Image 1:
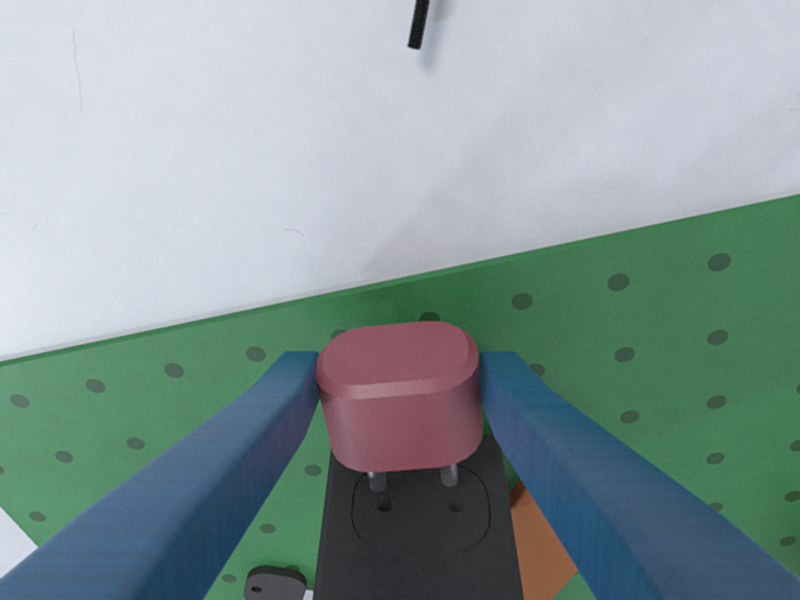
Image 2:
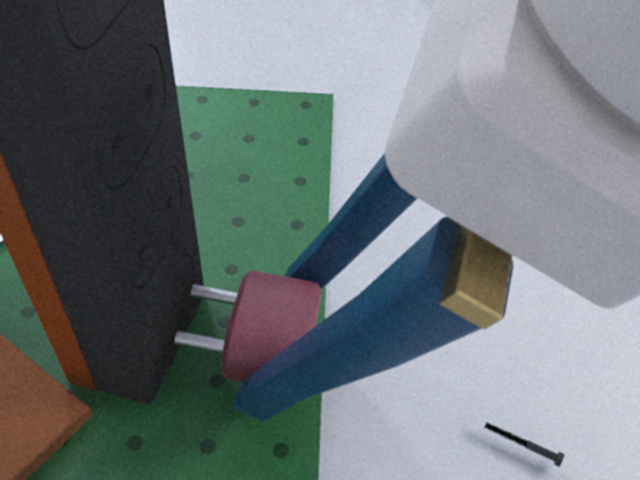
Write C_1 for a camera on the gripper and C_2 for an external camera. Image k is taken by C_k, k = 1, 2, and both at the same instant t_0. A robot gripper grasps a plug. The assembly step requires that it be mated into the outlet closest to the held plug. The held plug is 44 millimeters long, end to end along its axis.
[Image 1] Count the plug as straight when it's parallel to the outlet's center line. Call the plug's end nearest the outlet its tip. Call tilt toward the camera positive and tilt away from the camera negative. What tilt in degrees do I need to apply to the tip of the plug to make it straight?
-2.4°

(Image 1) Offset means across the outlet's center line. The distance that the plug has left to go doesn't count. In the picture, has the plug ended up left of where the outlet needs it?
Yes

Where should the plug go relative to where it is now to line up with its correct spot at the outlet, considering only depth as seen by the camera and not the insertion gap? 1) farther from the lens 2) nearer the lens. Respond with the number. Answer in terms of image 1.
2

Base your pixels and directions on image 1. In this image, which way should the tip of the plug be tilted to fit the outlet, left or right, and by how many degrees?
Left, 6.5 degrees
